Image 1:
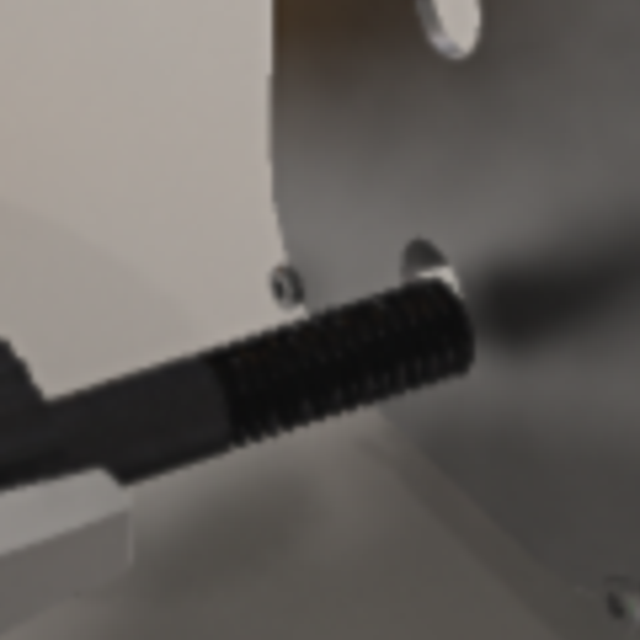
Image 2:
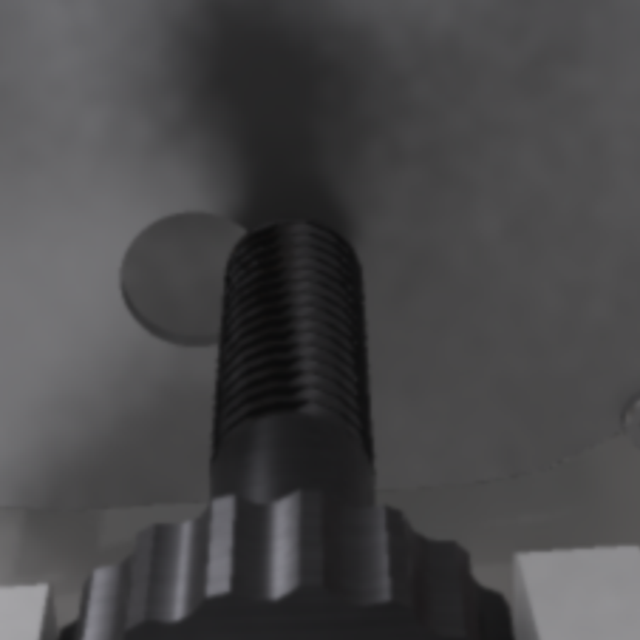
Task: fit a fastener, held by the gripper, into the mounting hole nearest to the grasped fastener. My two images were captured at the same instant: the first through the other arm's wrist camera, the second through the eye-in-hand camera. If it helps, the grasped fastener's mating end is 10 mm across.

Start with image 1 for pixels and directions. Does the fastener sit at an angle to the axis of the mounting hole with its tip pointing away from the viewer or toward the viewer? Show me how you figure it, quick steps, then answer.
If it were straight, the fastener would be seen about 62° from end-on
It's seen about 66° from end-on
Its rear end leans 66 - 62 = 4° away from the viewer, so its tip points toward the viewer
Answer: toward
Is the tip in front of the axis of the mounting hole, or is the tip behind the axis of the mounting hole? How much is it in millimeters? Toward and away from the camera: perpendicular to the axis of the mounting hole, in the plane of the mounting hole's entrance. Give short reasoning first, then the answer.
Image 1: tip at (449, 324), mounting hole at (430, 293)
Image 2: tip at (293, 275), mounting hole at (195, 281)
Let g be the gap along the axis, d the offset away from image 1's camera, and s the offset downward in image 1
s ≈ 3.3 mm
In image 1 it looks -0.8 mm out along the axis: 0.88 g + 0.47 d = -0.8
In image 2 it looks 6.9 mm across the axis (right is positive): -0.73 d + 0.69 s = 6.9
Solving: g = 2.5 mm, d = -6.3 mm
Answer: in front, 6.3 mm
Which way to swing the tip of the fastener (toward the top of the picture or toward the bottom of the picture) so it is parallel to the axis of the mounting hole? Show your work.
Tip at (449, 324)
30 mm back along its center line: (155, 420)
If it were straight, that would be at (159, 409)
The difference has a component of 10.0 px toward the bottom of the picture
At about 11.15 px/mm, that's 10.0 / 11.15 = 0.9 mm
Its rear end leans asin(0.9 / 30) = 2° that way, so its tip points toward the top of the picture
Answer: down
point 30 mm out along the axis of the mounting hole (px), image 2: (186, 507)
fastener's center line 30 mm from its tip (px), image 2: (291, 534)
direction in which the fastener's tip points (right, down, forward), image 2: [-0.05, -0.54, 0.84]
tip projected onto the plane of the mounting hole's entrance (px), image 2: (292, 261)
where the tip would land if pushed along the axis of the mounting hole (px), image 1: (472, 318)
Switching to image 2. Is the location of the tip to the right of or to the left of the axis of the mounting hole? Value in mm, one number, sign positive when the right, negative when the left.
7.0
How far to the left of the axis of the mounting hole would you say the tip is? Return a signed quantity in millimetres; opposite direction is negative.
-7.0
